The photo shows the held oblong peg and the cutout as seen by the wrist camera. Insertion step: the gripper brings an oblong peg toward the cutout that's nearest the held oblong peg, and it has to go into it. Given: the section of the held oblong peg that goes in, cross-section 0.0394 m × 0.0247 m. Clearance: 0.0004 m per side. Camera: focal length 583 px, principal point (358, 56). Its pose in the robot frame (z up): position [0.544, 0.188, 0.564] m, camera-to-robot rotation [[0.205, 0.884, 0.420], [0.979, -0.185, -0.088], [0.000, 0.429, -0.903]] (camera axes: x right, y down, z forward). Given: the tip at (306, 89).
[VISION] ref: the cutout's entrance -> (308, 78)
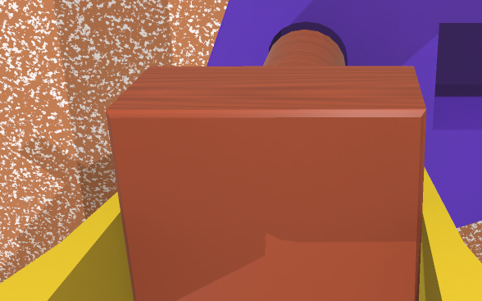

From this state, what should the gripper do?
Swing the oblong peg's back end 7.1° away from the viewer, pivoting on its tip. Then push it straight in.
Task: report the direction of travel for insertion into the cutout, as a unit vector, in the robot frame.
[0.00, 0.00, -1.00]
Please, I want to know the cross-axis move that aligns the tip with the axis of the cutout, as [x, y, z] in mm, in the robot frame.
[0.0, 0.1, 0.0]
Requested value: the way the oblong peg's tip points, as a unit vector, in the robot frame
[0.12, -0.03, -0.99]
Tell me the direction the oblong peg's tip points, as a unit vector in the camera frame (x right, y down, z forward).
[-0.01, -0.31, 0.95]
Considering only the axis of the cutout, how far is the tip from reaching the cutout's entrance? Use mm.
7 mm
